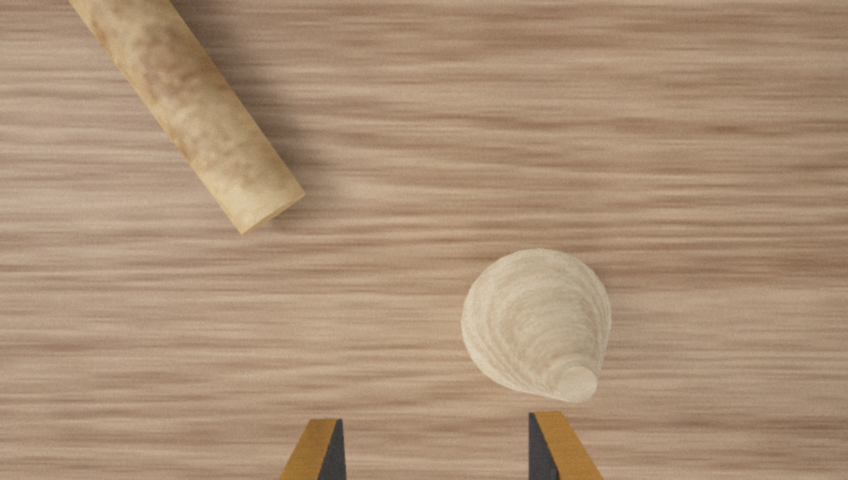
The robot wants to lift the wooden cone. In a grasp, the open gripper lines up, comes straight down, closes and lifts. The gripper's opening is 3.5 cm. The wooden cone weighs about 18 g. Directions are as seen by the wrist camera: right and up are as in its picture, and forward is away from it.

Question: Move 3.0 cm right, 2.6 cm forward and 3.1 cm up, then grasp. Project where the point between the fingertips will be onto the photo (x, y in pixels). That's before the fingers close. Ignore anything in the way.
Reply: [558, 285]

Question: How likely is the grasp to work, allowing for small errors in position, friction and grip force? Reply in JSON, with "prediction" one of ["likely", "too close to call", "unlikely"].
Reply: {"prediction": "unlikely"}
